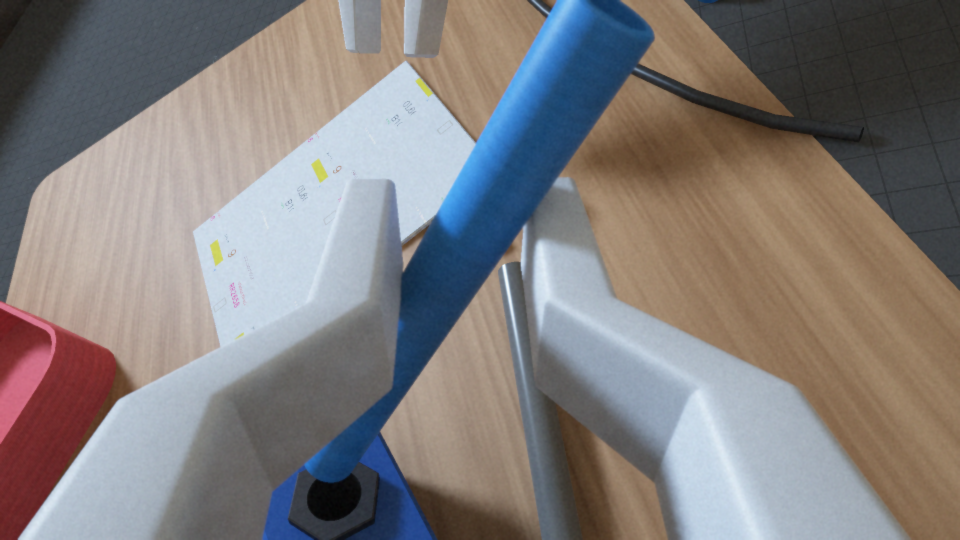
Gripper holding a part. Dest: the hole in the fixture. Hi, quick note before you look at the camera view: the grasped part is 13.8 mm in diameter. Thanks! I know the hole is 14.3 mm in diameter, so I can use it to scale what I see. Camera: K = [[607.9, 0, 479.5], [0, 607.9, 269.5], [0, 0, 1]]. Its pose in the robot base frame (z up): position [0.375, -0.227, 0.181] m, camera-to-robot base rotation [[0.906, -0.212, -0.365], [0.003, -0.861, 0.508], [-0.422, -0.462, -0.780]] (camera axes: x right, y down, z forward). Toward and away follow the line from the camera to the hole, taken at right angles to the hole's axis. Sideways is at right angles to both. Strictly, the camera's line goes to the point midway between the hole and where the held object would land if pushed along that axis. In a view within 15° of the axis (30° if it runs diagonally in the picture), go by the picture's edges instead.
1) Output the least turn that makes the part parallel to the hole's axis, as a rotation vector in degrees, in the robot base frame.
[4, -25, 6]

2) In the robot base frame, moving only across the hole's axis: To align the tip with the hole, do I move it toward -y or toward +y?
-y

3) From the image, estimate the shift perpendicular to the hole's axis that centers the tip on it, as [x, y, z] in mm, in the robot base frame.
[0.8, -4.3, 1.0]

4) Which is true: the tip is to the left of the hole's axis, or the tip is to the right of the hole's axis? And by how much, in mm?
1.7 mm right

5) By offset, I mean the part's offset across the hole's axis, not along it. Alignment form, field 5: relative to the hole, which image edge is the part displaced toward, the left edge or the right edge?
Right edge

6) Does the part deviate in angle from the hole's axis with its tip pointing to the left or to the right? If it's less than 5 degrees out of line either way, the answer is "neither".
left

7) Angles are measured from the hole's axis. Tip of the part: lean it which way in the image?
Right

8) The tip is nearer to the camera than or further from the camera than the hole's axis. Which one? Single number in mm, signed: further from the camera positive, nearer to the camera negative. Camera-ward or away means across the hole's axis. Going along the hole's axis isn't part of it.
4.2

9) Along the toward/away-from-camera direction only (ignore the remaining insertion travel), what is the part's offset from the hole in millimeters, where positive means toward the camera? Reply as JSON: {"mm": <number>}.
{"mm": -4.2}
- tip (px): (329, 456)
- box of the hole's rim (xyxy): [306, 469, 361, 520]
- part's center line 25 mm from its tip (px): (361, 405)
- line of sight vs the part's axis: 31.6 degrees
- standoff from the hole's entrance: 11.5 mm
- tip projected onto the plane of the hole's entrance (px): (336, 478)
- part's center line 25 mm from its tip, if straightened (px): (312, 399)
